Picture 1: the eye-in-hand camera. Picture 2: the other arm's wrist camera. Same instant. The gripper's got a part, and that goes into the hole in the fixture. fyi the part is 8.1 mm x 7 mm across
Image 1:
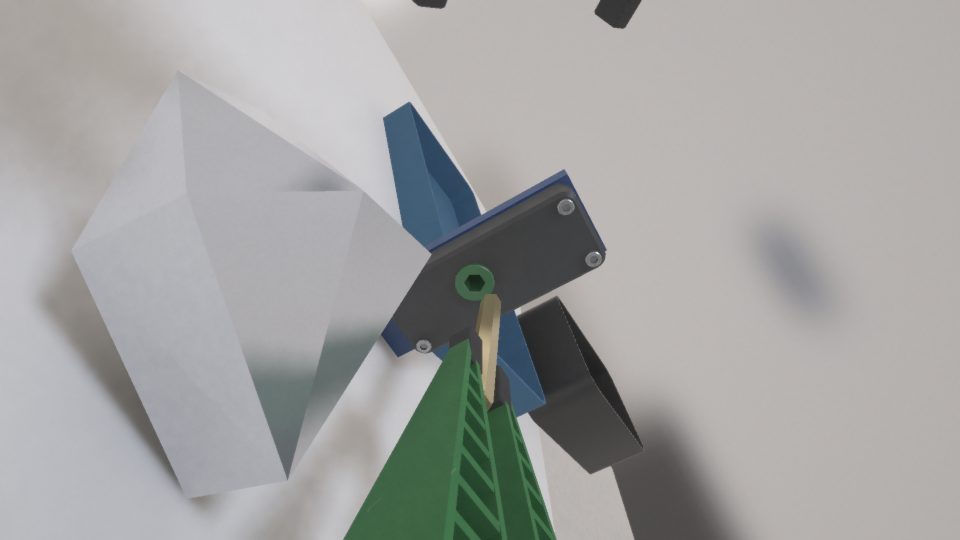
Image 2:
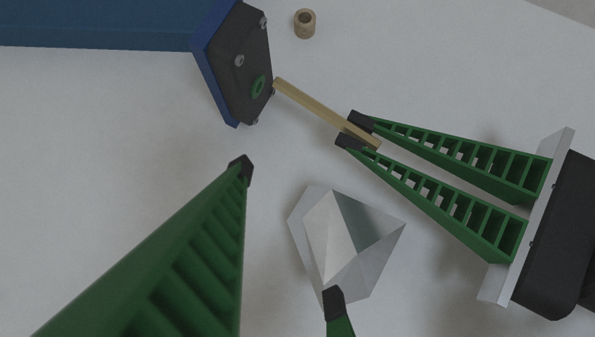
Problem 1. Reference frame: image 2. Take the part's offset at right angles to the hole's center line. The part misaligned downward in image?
No
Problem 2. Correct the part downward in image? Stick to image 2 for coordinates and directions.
Yes
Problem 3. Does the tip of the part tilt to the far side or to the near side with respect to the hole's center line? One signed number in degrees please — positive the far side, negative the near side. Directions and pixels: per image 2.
2
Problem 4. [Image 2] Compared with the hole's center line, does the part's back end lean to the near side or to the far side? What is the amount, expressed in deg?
Near side, 2°
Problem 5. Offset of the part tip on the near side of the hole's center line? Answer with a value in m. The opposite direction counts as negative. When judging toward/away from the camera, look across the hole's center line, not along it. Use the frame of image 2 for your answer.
0.0005
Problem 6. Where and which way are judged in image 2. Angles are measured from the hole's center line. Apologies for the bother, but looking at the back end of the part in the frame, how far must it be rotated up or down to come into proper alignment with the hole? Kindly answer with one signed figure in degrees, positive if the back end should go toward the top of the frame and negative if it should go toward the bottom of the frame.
+7°
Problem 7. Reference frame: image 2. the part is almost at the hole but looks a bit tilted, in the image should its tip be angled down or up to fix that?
its tip should be angled down.
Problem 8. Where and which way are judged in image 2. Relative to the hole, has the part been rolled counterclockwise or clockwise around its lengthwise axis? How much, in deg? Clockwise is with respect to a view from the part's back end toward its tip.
Counterclockwise, 1°
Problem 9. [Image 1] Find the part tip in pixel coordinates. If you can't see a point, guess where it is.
(490, 301)
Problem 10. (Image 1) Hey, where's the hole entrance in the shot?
(474, 283)
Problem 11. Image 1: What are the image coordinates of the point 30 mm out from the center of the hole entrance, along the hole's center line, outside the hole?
(473, 319)
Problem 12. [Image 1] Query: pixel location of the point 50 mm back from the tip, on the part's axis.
(483, 360)
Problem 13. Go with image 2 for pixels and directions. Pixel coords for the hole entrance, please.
(259, 87)
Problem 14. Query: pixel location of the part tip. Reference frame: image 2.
(275, 81)
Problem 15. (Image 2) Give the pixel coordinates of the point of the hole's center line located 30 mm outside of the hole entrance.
(301, 108)
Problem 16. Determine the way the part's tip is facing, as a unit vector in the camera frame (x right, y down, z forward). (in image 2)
[-0.82, -0.55, 0.16]
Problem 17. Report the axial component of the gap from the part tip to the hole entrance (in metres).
0.0078 m
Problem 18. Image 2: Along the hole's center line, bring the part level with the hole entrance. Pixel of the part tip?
(264, 75)
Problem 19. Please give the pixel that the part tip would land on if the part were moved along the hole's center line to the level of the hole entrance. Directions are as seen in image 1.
(490, 293)
